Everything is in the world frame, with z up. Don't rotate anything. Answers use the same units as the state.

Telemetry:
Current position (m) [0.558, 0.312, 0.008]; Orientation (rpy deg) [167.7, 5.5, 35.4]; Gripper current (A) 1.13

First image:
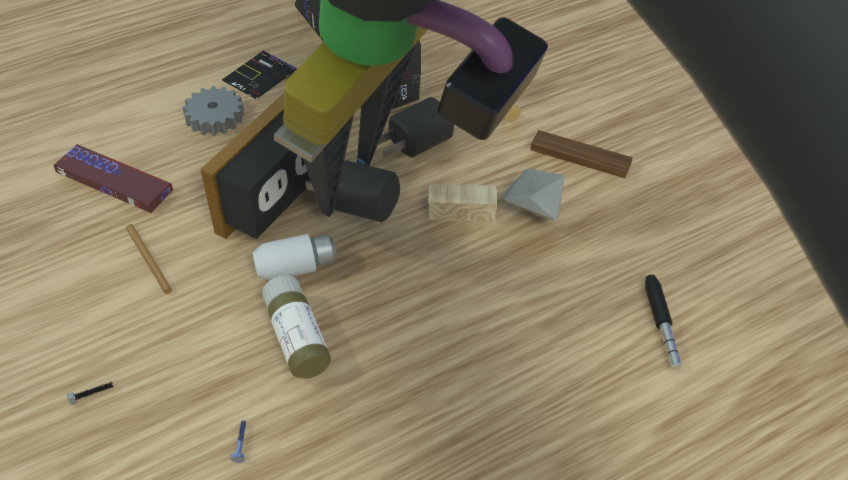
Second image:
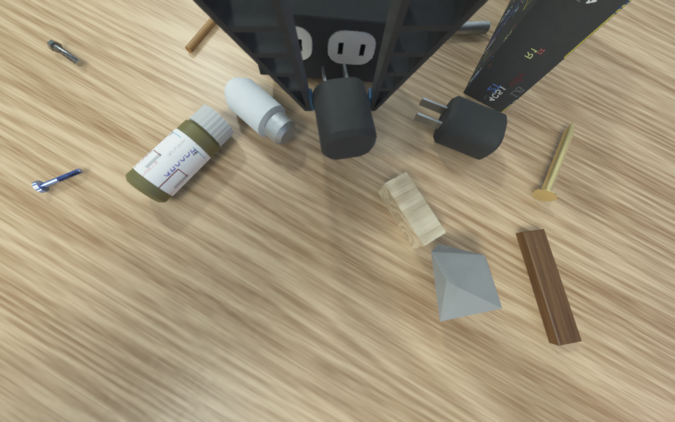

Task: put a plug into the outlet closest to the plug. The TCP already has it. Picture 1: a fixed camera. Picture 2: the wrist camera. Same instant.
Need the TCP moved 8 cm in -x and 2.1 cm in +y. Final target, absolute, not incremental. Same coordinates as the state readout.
[0.478, 0.333, 0.008]
